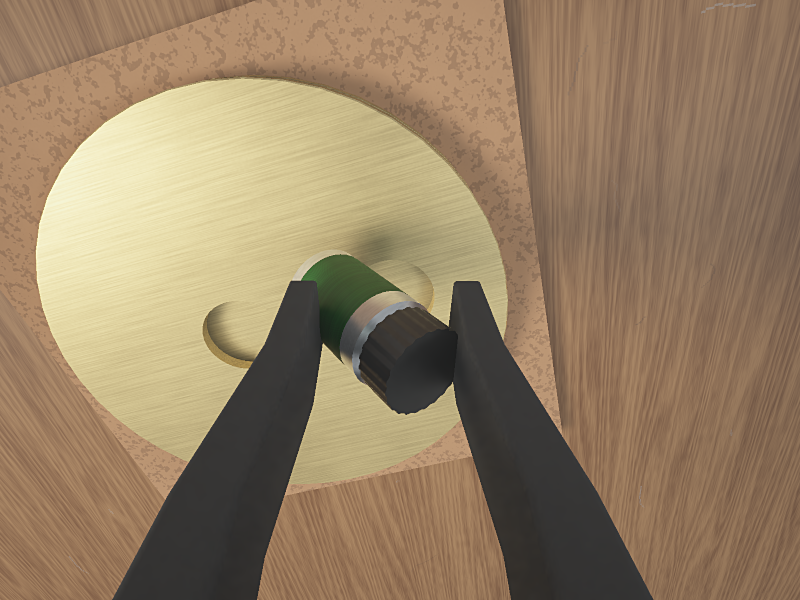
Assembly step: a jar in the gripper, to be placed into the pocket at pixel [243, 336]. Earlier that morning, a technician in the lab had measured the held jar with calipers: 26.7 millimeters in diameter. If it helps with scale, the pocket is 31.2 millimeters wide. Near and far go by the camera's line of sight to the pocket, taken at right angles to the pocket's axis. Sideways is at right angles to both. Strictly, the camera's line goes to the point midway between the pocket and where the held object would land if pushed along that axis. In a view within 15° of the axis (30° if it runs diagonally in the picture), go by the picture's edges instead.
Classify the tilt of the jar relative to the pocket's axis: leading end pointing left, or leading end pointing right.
Left

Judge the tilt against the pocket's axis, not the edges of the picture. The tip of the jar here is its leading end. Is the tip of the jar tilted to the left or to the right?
The tip is tilted to the left.

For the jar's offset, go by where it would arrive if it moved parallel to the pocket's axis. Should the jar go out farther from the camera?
Yes

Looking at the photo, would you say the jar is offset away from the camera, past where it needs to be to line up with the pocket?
No

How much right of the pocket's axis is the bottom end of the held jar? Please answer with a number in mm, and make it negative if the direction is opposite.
20

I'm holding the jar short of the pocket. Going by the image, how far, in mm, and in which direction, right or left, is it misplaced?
20 mm, right
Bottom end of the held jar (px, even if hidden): (323, 285)
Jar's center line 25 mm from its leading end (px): (364, 320)
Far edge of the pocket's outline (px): (233, 366)
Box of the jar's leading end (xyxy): [292, 253, 353, 315]
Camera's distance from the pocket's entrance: 18.8 cm
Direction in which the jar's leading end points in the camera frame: [-0.58, -0.44, 0.68]
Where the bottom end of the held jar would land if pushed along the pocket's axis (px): (328, 268)
